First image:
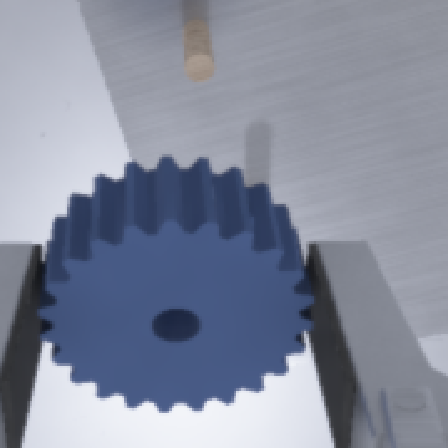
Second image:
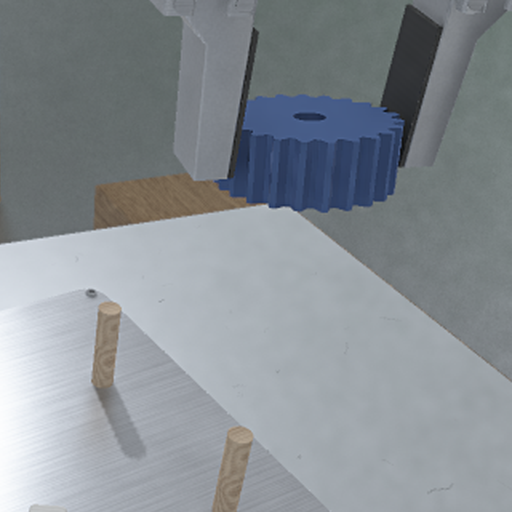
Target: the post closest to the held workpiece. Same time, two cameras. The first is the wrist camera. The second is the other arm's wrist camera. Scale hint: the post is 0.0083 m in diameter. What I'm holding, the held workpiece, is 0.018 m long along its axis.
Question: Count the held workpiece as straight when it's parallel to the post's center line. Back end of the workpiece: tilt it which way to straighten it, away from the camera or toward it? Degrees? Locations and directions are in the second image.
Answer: Toward the camera, 8°
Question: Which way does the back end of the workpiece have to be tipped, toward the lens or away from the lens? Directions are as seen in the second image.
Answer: Toward the lens
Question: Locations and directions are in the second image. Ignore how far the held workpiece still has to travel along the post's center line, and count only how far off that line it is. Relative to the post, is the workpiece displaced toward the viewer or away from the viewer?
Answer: Away from the viewer
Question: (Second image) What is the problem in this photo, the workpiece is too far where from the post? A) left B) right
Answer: B
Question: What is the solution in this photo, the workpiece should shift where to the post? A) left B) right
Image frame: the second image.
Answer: A
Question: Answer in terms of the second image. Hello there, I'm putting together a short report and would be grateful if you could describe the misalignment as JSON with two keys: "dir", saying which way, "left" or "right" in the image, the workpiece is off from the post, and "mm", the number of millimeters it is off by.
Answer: {"dir": "right", "mm": 2.2}
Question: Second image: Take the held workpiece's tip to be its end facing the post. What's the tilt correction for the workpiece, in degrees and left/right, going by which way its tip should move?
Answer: 7° left
